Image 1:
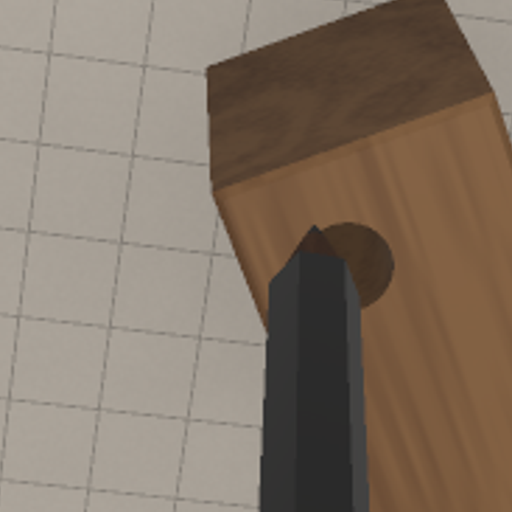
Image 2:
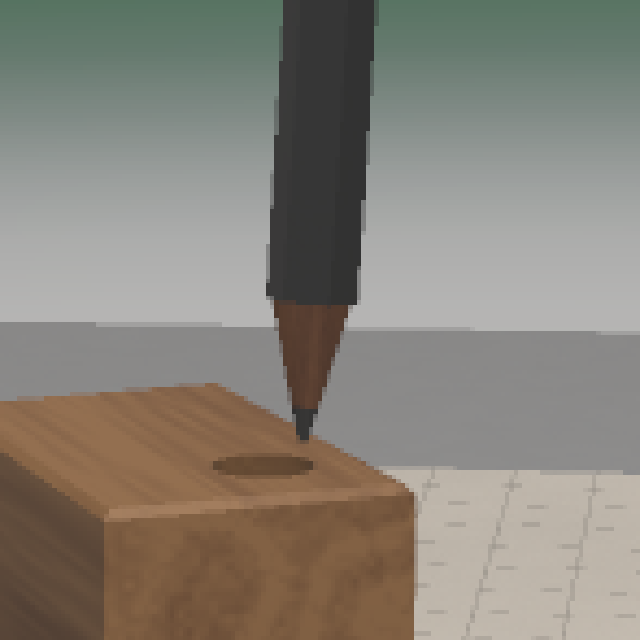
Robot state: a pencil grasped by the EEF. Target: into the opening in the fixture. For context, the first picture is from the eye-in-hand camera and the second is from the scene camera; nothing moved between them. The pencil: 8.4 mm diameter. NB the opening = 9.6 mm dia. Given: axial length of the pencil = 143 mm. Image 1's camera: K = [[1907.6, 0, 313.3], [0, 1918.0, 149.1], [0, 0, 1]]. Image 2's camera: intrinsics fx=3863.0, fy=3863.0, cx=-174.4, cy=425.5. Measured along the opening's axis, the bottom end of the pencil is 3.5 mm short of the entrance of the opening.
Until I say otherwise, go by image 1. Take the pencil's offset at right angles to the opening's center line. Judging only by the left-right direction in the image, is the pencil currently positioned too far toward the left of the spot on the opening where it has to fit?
Yes
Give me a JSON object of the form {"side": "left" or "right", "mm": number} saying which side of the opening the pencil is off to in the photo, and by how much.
{"side": "left", "mm": 2}
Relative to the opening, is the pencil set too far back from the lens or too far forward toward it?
Too far forward toward the lens, 6 mm.
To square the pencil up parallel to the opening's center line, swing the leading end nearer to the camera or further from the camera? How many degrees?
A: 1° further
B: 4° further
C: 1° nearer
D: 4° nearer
B
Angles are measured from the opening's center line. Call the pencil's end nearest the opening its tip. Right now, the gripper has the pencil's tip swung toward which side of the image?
Right
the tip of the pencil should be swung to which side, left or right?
left
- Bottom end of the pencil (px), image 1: (314, 229)
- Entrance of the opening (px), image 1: (346, 267)
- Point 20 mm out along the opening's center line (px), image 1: (364, 350)
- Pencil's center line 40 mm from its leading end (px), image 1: (314, 448)
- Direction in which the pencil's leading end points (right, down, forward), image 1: [0.00, -0.39, 0.92]
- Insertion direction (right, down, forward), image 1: [-0.06, -0.32, 0.95]
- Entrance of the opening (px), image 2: (263, 465)
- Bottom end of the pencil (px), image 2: (303, 441)
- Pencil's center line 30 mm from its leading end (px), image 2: (323, 111)
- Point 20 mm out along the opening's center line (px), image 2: (262, 252)
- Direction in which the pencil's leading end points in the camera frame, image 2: [-0.04, 0.99, 0.14]
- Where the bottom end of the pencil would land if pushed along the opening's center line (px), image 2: (303, 478)
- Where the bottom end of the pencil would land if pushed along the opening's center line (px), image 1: (312, 216)
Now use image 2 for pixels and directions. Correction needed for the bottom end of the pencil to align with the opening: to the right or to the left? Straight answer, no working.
Left
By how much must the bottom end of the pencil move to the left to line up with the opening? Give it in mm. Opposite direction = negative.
4
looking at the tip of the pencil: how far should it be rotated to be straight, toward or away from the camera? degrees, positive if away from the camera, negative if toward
+4°
